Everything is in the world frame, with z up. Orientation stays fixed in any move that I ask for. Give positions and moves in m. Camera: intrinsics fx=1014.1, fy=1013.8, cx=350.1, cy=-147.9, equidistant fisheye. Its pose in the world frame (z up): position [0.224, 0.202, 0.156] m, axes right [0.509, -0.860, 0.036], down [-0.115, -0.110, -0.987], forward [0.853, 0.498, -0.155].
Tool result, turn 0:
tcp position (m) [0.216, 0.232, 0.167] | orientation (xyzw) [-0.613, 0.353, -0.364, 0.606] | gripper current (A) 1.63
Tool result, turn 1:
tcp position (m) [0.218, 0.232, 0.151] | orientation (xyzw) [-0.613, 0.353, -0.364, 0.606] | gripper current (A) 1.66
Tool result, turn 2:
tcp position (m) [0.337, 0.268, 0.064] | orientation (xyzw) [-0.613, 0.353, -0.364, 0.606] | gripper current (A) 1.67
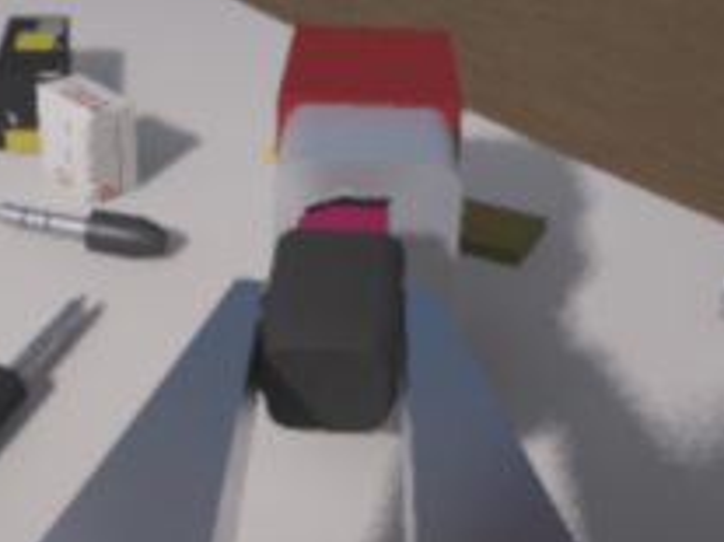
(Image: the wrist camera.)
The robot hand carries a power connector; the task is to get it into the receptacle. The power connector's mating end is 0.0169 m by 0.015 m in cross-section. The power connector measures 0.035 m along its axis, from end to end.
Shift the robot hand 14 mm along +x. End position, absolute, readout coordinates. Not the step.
[0.351, 0.268, 0.064]
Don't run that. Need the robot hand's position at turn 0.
[0.216, 0.232, 0.167]
